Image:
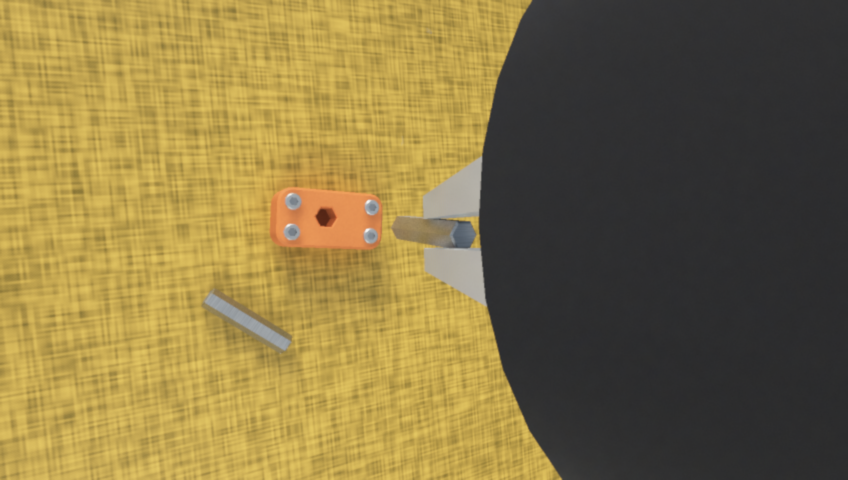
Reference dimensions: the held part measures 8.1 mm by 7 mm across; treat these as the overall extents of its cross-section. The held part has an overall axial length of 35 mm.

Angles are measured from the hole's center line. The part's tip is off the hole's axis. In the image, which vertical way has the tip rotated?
Up
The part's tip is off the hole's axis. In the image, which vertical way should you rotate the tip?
Down
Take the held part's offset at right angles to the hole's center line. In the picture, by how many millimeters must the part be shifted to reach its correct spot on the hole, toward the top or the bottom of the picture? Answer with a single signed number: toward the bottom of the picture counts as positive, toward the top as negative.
-6.2 mm
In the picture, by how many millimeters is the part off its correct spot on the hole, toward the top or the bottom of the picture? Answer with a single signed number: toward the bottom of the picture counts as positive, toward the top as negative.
+6.2 mm
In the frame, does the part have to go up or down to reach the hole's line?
It has to go up in the frame.
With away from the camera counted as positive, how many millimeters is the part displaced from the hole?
9.6 mm
